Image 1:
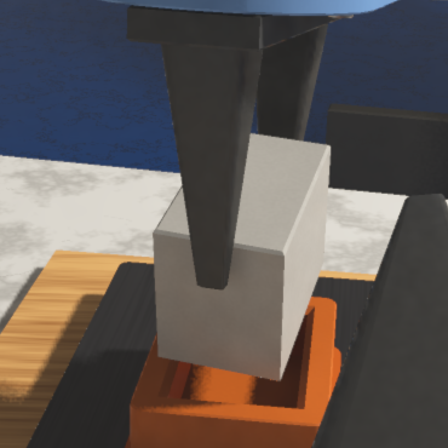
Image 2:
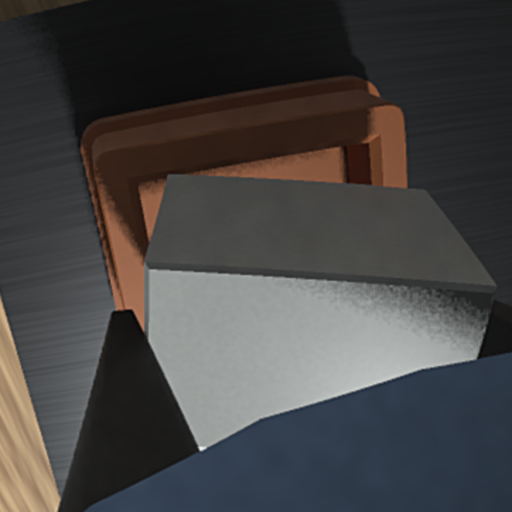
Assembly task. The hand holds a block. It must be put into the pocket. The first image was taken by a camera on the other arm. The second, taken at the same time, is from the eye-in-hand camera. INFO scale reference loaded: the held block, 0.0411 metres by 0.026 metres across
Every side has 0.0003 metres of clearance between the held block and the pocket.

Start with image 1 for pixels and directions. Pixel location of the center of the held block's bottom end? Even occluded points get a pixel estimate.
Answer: [245, 308]
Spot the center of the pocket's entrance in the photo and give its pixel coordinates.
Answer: [242, 347]
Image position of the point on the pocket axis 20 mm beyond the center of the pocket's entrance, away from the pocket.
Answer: [246, 265]
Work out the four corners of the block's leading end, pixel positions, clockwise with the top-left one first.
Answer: [218, 247], [320, 265], [277, 380], [162, 357]
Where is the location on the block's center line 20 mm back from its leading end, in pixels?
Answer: [246, 234]
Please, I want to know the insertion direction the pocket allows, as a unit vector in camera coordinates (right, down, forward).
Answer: [-0.04, 0.93, 0.36]
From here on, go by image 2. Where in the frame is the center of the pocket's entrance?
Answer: [268, 237]
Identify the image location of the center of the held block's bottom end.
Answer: [293, 256]
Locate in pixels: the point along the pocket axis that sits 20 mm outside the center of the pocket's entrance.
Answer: [303, 288]
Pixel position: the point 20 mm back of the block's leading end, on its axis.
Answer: [304, 320]
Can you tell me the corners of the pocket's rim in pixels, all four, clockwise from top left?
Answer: [138, 186], [372, 144], [377, 284], [163, 325]
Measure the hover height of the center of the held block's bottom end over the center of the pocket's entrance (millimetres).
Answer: 9
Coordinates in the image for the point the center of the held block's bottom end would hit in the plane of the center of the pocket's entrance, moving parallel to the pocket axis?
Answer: [278, 236]
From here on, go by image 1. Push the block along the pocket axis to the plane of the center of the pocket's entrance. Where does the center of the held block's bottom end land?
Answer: [244, 343]
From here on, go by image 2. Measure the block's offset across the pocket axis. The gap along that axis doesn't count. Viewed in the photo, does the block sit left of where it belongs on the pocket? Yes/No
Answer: No
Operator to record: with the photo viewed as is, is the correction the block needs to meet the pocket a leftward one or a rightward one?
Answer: Leftward
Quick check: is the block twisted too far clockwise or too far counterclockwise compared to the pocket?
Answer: clockwise
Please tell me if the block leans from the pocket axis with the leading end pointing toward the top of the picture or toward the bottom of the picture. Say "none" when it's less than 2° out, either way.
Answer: Up
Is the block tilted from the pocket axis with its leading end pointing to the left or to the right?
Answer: Right
